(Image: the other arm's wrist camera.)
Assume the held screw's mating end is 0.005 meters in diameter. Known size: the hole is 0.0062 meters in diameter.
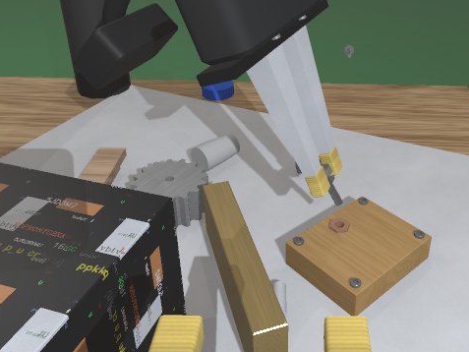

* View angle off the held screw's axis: 66°
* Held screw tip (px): [339, 203]
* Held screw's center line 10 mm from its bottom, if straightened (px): [340, 190]
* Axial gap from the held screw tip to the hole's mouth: 16.8 mm
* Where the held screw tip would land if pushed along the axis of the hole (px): [338, 225]
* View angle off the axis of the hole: 51°
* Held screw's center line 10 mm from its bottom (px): [331, 190]
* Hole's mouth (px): [339, 224]
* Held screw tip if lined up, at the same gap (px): [340, 202]
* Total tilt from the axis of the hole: 31°
